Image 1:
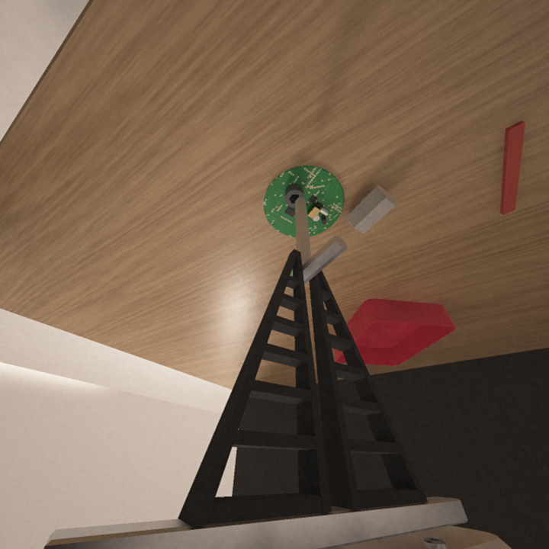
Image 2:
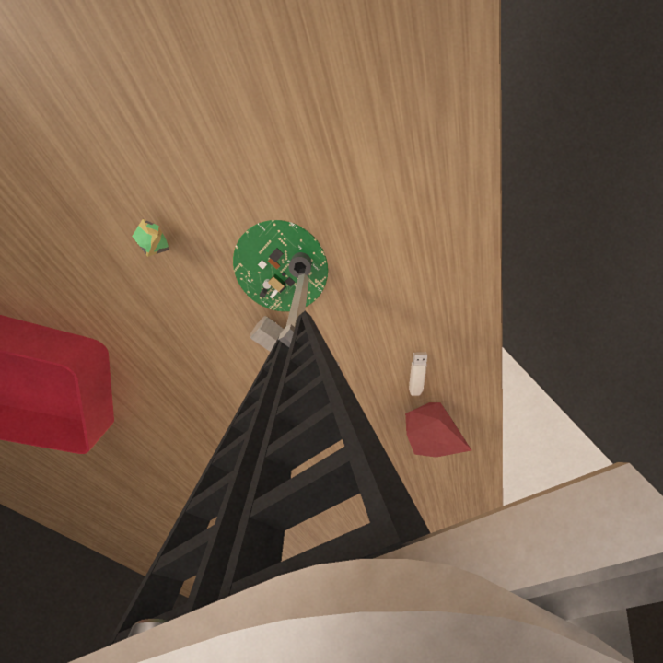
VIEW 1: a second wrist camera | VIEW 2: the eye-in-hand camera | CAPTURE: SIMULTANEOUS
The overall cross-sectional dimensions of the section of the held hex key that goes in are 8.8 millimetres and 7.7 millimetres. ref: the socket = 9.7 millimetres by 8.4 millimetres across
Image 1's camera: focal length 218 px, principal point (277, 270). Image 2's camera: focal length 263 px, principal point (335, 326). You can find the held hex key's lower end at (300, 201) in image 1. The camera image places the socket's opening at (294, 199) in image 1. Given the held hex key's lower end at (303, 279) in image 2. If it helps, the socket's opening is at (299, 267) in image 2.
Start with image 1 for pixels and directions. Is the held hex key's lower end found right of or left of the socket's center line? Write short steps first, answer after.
Tip at (300, 201), socket at (294, 199)
Gap along the axis ≈ 11.7 mm
Pushed straight in, it lands at (299, 194)
Its miss has a component of 5.3 px right
Scale that way ≈ 1.2 px/mm
Offset = 5.3 / 1.2 = 4.4 mm
Answer: right

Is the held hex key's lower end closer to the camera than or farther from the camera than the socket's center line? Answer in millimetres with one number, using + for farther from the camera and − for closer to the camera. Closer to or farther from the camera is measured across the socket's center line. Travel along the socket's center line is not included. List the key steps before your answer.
Image 1: tip at (300, 201), socket at (294, 199)
Image 2: tip at (303, 279), socket at (299, 267)
Let g be the gap along the axis, d the offset away from image 1's camera, and s the offset to the right in image 1
s ≈ 4.4 mm
In image 1 it looks 2.6 mm out along the axis: 0.5 g + 0.87 d - 0.02 s = 2.6
In image 2 it looks 4.8 mm across the axis (right is positive): -0.96 d + 0.29 s = 4.8
Solving: g = 11.8 mm, d = -3.7 mm
Answer: -3.7

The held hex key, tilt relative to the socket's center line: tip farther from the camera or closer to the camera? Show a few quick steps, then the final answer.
Tip at (300, 201)
50 mm back along its center line: (302, 241)
If it were straight, that would be at (305, 242)
The difference has a component of 1.6 px closer to the camera
At about 1.18 px/mm, that's 1.6 / 1.18 = 1.4 mm
Its tail end leans asin(1.4 / 50) = 2° that way, so its tip points farther from the camera
Answer: farther
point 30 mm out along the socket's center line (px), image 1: (296, 219)
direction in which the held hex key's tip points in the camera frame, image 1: [0.04, -0.73, 0.69]
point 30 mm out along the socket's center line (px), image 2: (295, 283)
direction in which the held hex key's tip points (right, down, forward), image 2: [-0.04, -0.49, 0.87]
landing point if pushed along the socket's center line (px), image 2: (304, 273)

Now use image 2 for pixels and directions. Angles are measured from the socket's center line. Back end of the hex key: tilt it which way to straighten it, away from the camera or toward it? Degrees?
Away from the camera, 2°
